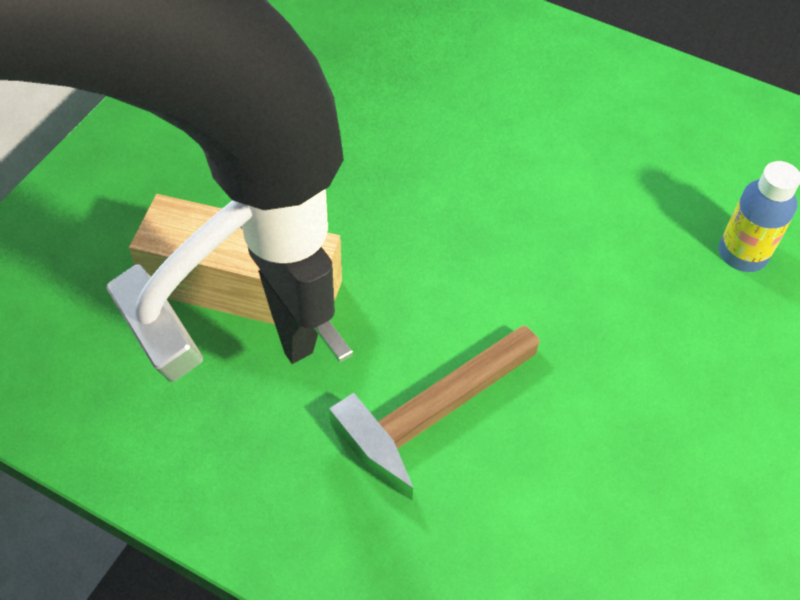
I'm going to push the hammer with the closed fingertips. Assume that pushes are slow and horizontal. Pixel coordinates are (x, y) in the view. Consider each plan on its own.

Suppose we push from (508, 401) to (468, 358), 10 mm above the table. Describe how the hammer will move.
It slides, and turns counterclockwise by about 20° (seen from above).

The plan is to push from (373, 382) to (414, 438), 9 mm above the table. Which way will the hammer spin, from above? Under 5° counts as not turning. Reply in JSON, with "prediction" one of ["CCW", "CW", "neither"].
{"prediction": "CW"}

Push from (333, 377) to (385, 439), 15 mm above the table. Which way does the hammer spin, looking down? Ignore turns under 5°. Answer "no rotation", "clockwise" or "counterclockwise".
no rotation

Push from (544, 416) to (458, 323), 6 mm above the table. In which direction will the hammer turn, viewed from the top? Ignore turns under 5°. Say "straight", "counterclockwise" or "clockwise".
counterclockwise

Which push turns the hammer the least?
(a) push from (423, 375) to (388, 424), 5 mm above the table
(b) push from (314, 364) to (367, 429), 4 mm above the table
(b)

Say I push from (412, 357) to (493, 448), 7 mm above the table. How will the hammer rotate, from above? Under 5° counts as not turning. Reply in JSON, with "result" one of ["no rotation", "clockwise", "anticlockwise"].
{"result": "clockwise"}

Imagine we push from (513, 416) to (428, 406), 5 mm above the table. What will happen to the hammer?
It slides, and turns counterclockwise by about 20° (seen from above).

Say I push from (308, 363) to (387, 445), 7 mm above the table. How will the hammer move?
It slides along with almost no turn.

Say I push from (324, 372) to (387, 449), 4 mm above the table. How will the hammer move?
It slides along with almost no turn.

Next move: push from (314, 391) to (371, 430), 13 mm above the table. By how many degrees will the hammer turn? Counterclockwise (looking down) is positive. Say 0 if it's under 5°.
0

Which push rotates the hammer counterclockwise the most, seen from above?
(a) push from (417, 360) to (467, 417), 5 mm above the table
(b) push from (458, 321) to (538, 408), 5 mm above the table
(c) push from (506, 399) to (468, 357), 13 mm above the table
(c)
